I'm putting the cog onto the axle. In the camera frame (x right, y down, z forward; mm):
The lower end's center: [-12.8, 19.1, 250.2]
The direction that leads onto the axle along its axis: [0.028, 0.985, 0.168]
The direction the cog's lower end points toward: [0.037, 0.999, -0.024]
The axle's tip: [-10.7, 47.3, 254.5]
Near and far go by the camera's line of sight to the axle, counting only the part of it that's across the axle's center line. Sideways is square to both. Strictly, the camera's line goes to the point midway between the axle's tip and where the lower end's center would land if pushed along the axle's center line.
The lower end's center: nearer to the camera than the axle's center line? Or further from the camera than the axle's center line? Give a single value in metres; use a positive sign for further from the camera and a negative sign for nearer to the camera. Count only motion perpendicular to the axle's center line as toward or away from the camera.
0.0006

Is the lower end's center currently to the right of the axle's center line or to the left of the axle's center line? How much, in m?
Left, 0.0013 m

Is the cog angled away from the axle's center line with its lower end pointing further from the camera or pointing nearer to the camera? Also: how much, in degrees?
Nearer, 11.1°
